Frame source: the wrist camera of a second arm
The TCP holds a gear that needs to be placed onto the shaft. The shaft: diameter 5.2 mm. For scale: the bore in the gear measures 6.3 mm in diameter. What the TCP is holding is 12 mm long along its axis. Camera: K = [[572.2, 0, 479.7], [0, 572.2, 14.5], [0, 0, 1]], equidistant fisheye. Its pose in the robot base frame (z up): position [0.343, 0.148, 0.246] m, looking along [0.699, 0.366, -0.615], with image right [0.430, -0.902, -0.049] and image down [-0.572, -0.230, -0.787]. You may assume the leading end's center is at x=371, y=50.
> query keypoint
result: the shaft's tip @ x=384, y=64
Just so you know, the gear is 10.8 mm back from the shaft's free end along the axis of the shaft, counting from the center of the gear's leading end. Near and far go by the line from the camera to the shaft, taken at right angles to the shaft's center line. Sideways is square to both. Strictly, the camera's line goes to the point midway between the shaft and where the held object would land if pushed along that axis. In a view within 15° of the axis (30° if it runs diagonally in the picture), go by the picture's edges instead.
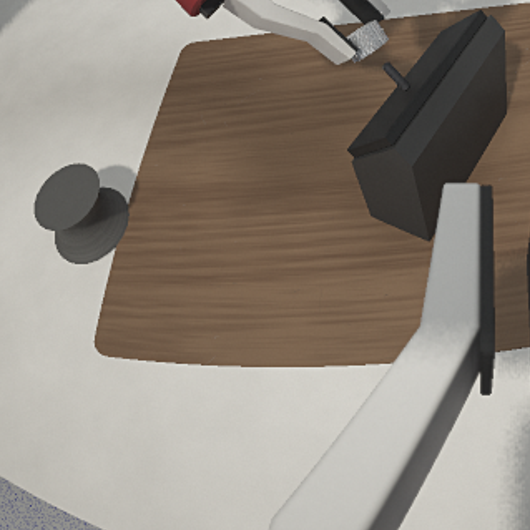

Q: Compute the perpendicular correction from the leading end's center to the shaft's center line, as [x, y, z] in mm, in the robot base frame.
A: [2.9, 2.8, -2.4]

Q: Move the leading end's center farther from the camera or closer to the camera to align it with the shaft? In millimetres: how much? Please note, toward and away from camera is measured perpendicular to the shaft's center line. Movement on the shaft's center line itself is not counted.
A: Hard to tell from this view: probably between 11.0 mm closer and 10.0 mm farther. I'd look again from closer, or from another side.

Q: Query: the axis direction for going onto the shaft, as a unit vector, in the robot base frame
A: [0.00, -0.66, -0.75]

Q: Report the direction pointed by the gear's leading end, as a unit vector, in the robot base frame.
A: [-0.13, -0.61, -0.78]

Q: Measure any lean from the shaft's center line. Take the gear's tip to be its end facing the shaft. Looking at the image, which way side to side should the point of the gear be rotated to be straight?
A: Right

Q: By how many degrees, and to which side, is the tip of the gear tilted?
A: 8.4° to the left
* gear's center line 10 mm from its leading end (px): x=360, y=33
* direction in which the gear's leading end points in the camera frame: [0.53, 0.83, 0.17]
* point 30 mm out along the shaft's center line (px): x=345, y=21
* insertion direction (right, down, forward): [0.63, 0.74, 0.22]
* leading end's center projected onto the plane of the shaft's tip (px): x=385, y=65
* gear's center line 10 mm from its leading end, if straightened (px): x=358, y=35
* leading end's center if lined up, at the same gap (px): x=370, y=48
